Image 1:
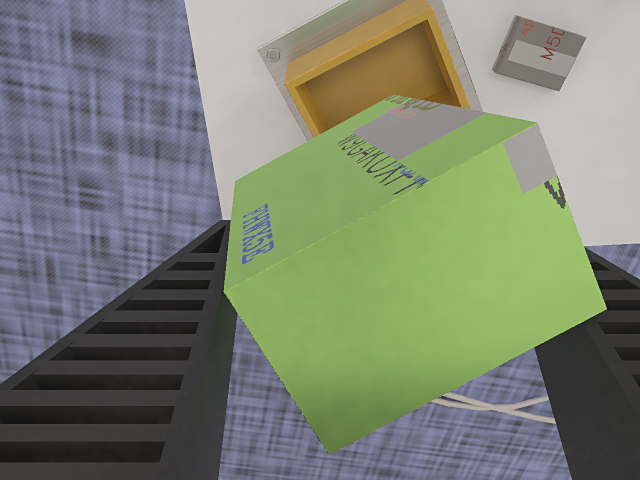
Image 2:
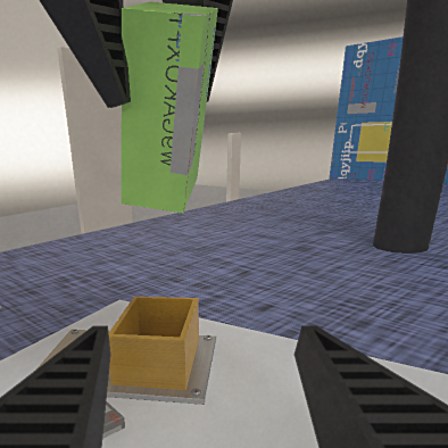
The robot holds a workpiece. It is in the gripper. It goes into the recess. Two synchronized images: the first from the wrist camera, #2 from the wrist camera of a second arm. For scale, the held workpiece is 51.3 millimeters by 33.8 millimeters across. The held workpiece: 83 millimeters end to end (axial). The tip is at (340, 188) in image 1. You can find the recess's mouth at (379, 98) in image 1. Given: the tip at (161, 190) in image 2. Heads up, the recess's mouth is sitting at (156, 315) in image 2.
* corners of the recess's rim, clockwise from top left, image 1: (294, 87), (427, 18), (462, 108), (337, 167)
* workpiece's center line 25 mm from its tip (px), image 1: (355, 209)
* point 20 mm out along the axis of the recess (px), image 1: (384, 114)
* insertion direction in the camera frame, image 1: [0.00, -0.52, 0.85]
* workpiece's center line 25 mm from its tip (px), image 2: (164, 144)
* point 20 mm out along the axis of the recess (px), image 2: (154, 284)
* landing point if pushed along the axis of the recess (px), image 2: (166, 304)
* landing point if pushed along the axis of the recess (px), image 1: (334, 111)
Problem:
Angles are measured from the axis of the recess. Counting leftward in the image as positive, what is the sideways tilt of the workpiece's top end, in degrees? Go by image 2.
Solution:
-6°
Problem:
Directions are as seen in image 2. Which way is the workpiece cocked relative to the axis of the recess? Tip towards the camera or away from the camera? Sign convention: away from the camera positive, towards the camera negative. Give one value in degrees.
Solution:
+15
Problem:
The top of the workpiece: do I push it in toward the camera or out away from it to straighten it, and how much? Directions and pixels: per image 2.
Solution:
Out away from the camera, 15 degrees
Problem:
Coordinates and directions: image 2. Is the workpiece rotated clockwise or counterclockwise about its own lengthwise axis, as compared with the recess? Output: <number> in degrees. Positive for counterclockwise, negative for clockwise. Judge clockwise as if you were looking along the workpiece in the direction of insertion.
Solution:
0
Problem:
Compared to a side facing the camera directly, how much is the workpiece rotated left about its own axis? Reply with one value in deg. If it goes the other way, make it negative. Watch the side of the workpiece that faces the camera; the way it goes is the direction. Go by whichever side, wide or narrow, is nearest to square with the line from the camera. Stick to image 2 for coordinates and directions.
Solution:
+10
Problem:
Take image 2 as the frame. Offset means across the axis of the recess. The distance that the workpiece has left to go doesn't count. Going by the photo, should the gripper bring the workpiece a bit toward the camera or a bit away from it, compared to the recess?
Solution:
A bit toward the camera, 17.1 mm.
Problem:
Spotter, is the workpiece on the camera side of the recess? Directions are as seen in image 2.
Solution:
No
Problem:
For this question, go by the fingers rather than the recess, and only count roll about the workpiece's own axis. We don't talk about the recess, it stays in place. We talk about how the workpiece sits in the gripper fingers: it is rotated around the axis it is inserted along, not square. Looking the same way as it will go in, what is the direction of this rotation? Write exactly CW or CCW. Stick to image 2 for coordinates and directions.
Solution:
CCW
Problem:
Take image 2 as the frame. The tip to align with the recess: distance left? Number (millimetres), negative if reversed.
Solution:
+7.0
